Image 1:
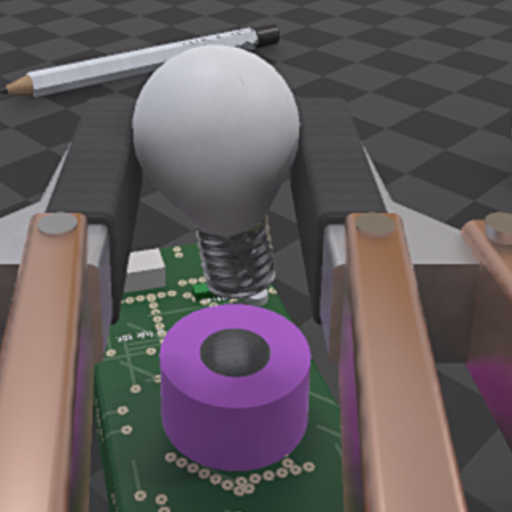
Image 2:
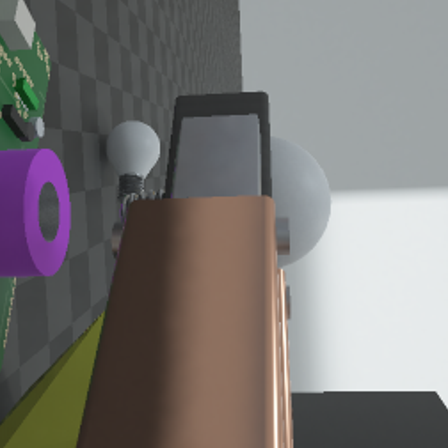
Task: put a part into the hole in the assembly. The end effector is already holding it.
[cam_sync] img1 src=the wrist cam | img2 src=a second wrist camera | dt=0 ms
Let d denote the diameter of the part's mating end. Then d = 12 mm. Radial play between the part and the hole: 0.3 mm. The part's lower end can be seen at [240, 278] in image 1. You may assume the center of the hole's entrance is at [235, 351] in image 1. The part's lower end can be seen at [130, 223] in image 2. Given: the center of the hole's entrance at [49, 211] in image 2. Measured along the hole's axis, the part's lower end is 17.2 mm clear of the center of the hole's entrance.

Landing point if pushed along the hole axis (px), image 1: [239, 364]

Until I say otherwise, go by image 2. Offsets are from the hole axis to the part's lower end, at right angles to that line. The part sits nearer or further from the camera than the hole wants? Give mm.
Nearer, 1.4 mm.
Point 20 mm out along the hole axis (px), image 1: [236, 253]

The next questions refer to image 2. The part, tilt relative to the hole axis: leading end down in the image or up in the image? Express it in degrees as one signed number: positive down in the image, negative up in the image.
6.7

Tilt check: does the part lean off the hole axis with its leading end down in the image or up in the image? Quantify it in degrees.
Down, 6.7°

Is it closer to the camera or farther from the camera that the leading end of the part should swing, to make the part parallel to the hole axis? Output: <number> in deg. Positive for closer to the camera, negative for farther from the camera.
5.6

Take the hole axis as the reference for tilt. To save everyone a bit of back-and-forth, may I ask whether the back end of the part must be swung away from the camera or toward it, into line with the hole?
Away
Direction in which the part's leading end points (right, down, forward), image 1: [0.15, 0.94, 0.30]

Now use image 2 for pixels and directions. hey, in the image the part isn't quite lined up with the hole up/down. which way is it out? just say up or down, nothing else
down

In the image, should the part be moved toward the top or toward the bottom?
Top
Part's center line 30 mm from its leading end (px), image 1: [213, 111]
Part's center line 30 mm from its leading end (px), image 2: [277, 200]
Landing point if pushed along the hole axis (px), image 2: [47, 225]

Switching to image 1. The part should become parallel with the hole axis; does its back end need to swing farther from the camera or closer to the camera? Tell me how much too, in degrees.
Closer, 1.4°
